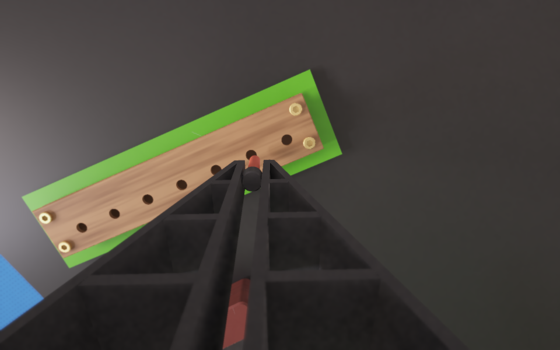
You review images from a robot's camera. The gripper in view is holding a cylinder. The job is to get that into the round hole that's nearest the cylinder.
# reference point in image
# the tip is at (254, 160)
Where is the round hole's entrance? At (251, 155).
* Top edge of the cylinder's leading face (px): (254, 155)
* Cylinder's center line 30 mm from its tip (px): (252, 177)
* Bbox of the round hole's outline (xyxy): [245, 149, 256, 160]
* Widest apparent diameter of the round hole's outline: 11 px
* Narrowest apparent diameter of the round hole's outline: 11 px
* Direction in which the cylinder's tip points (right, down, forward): [-0.05, -0.25, 0.97]
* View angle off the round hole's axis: 11°
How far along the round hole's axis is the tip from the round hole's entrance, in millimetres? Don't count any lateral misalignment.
Unclear when looking along the axis: about 0 to 16 mm. A side view would settle it.
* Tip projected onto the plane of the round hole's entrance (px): (255, 157)
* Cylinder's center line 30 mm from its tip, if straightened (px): (250, 177)
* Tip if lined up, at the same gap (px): (250, 158)
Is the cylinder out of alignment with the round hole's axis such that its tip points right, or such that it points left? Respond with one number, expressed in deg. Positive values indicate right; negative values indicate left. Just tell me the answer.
-1
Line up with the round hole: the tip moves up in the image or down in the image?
Up
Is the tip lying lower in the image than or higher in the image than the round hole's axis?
Lower
